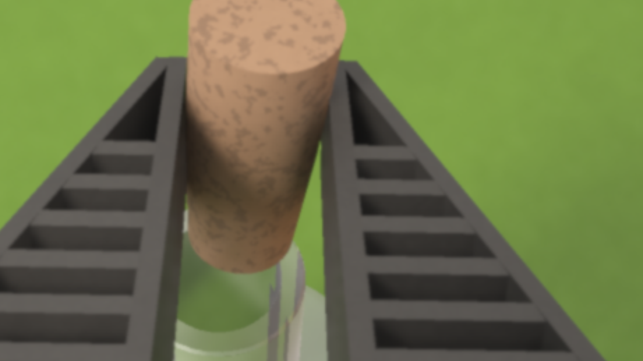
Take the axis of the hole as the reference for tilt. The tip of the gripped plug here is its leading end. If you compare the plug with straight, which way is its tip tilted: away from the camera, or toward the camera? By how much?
Toward the camera, 6.4 degrees

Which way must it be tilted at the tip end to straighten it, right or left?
right

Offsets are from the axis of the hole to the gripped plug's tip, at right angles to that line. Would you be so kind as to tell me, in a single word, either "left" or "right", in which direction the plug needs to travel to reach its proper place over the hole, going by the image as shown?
left

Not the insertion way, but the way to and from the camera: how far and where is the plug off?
1.8 mm too far from the camera

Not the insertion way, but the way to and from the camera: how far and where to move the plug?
1.8 mm closer to the camera
